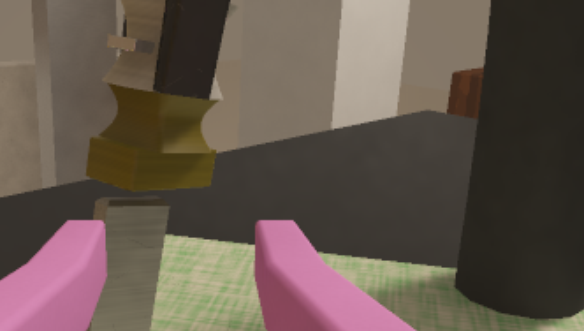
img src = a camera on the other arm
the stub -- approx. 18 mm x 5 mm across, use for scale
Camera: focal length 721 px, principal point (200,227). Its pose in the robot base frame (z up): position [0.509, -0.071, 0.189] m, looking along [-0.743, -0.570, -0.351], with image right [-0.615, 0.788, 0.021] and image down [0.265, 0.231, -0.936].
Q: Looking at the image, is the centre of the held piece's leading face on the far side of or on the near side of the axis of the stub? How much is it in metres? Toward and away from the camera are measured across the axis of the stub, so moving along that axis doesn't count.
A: 0.0021 m to the far side

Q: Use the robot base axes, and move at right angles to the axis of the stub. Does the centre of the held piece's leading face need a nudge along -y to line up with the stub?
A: yes

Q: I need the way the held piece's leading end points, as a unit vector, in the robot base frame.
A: [0.18, -0.04, -0.98]

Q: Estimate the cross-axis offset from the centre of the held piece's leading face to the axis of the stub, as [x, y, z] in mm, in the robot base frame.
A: [3.6, -1.0, 0.7]

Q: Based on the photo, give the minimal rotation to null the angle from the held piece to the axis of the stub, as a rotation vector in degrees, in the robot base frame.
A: [0, 0, 0]

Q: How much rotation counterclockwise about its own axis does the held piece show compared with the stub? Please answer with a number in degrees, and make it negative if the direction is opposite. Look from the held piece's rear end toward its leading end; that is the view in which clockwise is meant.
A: 10.4

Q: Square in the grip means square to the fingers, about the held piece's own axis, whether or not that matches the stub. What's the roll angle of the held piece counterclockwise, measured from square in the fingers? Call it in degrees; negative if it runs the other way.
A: 30.9

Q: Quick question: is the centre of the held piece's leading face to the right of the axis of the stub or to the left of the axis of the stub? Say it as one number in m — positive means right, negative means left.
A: 0.0031

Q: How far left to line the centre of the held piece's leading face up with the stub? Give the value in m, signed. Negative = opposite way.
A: 0.0031
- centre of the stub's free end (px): (134,198)
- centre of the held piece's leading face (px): (150,181)
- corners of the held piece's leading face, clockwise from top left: (83,175), (165,172), (212,186), (131,192)
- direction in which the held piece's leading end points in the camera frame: [-0.16, 0.96, 0.23]
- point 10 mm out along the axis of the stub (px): (140,156)
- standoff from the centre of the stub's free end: 0.0041 m
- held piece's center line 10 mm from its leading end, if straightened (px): (156,139)
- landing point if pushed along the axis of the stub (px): (147,198)
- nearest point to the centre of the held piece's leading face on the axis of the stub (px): (136,181)
